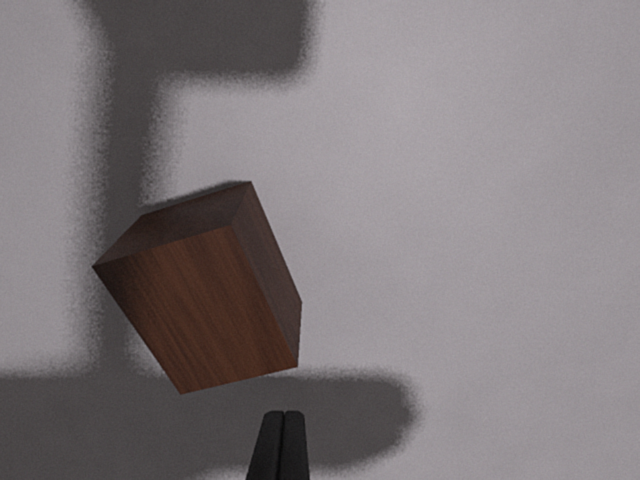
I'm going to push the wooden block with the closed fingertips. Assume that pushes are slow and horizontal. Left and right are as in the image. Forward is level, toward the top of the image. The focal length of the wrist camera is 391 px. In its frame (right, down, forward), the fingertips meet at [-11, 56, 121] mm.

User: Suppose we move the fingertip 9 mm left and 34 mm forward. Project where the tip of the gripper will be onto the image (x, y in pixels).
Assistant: [245, 335]

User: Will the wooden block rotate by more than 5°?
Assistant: No.
